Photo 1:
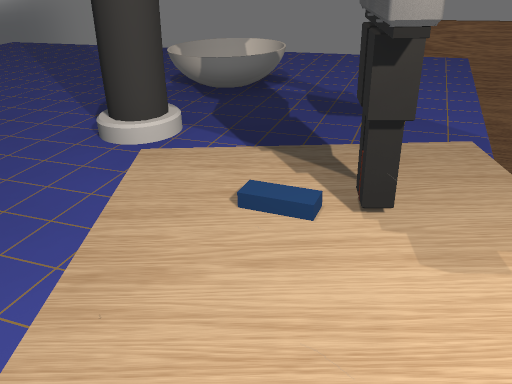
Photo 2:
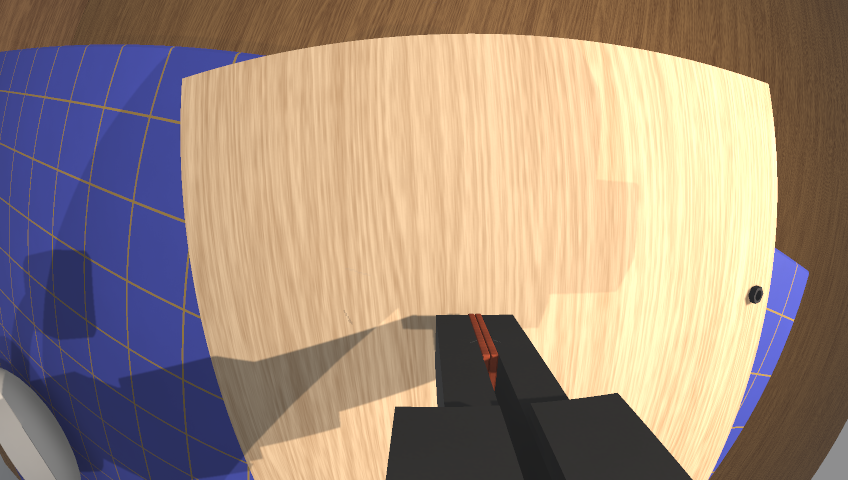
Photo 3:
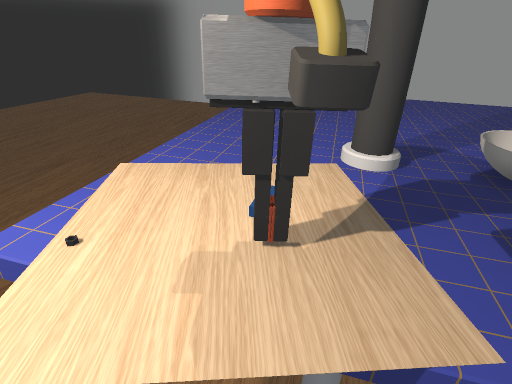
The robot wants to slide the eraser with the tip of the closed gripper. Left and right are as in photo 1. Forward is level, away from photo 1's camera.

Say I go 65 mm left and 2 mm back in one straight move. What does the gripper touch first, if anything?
The eraser
